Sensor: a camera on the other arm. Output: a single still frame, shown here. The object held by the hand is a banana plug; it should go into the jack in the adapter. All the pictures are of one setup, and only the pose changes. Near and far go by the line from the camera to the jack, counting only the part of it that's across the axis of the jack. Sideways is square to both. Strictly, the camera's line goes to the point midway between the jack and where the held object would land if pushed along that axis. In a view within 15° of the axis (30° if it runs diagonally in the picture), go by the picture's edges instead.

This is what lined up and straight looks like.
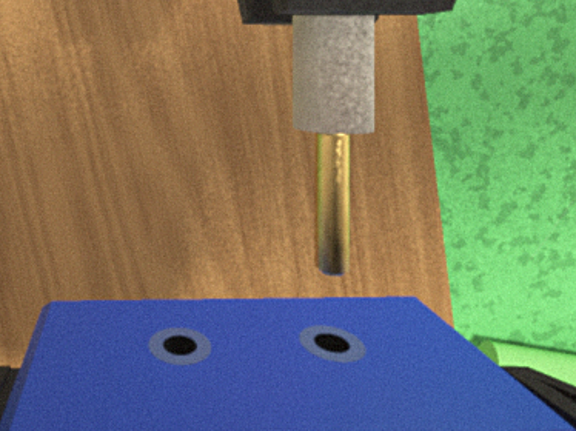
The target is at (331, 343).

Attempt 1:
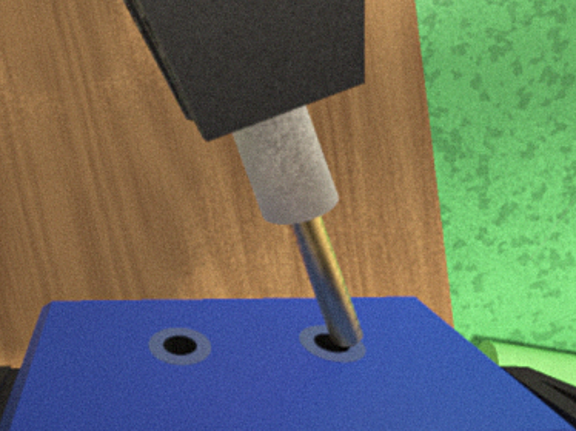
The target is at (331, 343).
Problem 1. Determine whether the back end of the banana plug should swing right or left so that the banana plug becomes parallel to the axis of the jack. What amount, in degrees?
right, 18°
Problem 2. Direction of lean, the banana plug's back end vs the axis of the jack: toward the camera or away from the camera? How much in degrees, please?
toward, 9°
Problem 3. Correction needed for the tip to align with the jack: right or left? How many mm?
left, 2 mm
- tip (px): (348, 339)
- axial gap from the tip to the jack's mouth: 1 mm

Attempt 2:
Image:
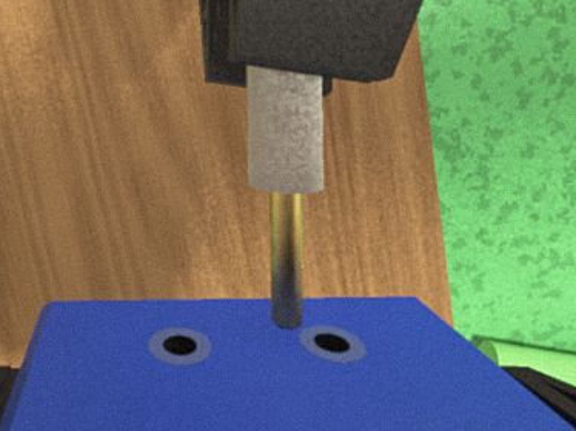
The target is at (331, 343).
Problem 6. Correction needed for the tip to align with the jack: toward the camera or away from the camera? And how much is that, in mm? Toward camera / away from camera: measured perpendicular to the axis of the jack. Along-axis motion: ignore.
0 mm
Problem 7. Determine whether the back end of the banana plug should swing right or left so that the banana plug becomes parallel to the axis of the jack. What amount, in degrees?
right, 1°
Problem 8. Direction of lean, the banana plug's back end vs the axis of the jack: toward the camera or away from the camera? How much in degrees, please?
away, 2°
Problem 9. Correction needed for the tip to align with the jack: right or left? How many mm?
right, 5 mm
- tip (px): (286, 324)
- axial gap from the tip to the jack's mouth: 1 mm

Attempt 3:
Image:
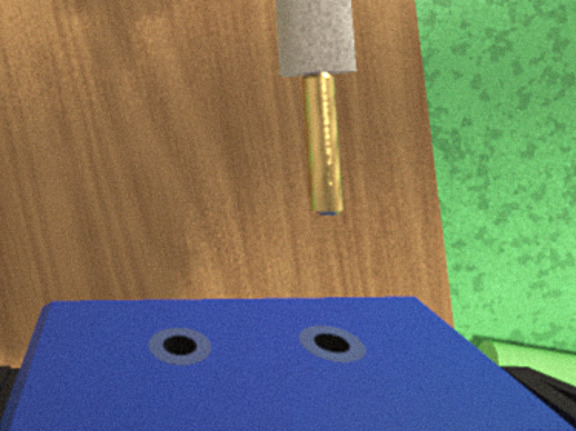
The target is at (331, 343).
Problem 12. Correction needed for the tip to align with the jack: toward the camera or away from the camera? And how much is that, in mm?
toward, 1 mm
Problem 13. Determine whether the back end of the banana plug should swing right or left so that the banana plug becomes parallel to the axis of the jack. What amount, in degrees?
right, 4°
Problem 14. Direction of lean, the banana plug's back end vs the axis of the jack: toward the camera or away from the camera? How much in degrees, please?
away, 4°
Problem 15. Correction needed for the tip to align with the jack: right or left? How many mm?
right, 1 mm
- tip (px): (326, 213)
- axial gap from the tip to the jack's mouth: 16 mm

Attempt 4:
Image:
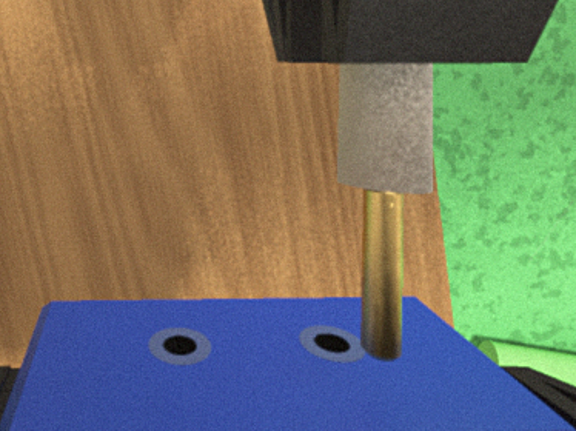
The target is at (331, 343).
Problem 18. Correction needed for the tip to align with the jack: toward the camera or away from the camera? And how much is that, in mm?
away, 7 mm
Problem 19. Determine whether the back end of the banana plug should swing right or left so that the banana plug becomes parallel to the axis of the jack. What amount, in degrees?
left, 1°
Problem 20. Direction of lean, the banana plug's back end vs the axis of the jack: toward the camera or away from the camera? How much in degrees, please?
away, 6°
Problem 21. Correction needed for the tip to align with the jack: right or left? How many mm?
left, 5 mm
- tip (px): (380, 354)
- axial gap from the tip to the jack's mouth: 4 mm

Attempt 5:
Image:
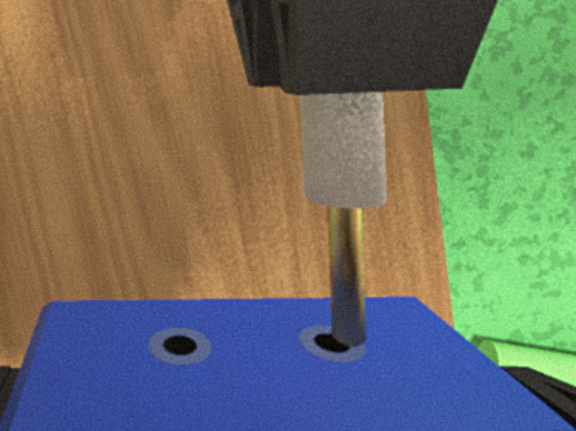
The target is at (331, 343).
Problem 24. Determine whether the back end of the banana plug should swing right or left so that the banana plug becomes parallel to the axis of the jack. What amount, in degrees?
right, 2°
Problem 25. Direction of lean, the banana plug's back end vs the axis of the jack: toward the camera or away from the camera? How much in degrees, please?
toward, 1°
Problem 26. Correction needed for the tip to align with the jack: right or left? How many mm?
left, 2 mm
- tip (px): (348, 340)
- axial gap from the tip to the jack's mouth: 1 mm

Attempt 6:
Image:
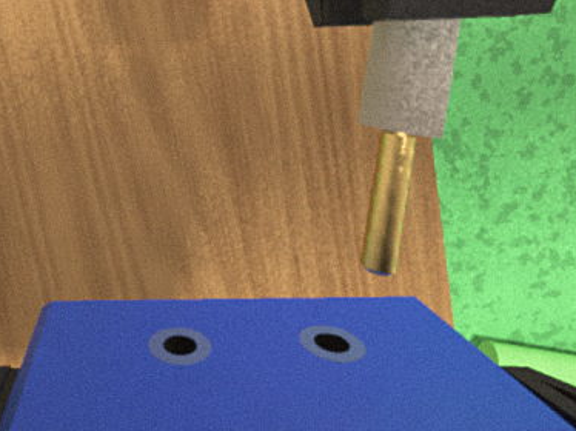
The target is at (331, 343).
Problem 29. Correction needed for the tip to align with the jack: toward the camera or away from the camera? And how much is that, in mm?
toward, 2 mm
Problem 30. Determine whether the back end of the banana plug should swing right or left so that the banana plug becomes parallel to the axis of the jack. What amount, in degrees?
left, 8°
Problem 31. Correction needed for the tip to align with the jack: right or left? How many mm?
left, 5 mm
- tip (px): (376, 271)
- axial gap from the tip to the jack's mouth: 9 mm

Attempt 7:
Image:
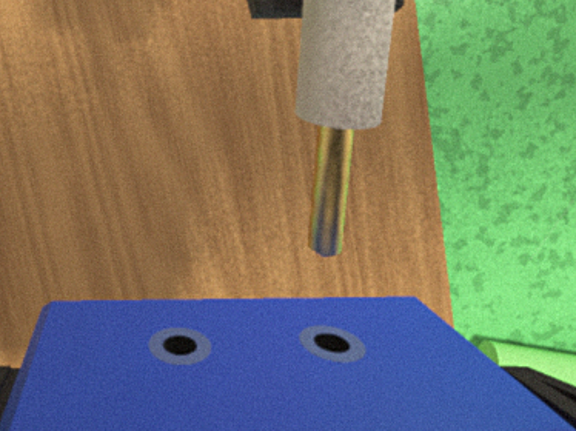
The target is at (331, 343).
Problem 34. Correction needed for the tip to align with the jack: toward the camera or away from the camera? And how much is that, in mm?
0 mm
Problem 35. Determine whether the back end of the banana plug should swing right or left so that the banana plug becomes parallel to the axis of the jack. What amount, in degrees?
left, 5°
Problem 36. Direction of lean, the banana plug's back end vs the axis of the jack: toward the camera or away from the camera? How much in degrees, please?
toward, 11°
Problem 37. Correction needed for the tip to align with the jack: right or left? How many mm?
right, 1 mm
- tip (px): (323, 250)
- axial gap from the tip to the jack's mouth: 11 mm
